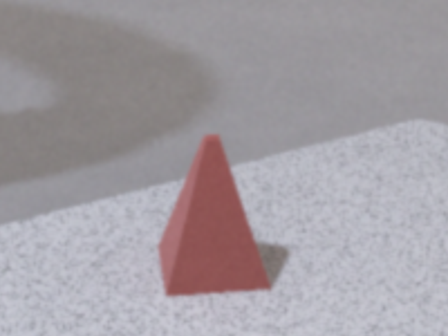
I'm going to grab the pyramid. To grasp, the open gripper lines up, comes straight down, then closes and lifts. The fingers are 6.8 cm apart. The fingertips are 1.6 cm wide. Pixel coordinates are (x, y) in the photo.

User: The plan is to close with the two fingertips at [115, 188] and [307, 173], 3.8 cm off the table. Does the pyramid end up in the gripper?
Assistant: Yes.
